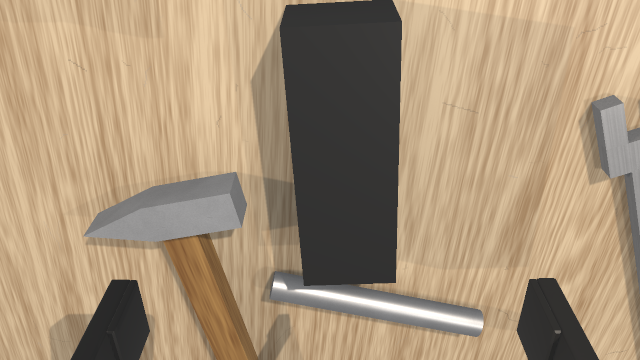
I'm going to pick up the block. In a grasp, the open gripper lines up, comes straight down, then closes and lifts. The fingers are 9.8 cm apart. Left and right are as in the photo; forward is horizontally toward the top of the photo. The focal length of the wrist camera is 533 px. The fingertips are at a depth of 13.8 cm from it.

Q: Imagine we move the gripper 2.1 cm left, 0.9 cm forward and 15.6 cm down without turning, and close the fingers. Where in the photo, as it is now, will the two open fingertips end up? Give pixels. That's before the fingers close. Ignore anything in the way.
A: (191, 67) and (386, 65)

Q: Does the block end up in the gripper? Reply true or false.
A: false
